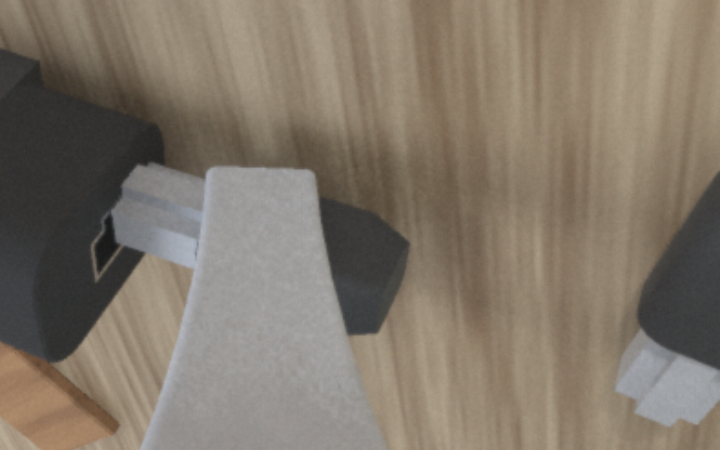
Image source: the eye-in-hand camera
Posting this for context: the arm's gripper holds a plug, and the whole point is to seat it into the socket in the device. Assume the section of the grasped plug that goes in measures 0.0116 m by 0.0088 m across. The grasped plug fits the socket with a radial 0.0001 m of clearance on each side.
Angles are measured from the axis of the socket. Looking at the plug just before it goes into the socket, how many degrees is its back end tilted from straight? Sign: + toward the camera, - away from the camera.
+2°

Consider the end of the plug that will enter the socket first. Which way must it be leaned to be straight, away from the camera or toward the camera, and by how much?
Toward the camera, 2°

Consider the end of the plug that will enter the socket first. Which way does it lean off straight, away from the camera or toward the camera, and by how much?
Away from the camera, 2°

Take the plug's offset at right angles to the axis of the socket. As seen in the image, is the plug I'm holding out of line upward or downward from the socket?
upward
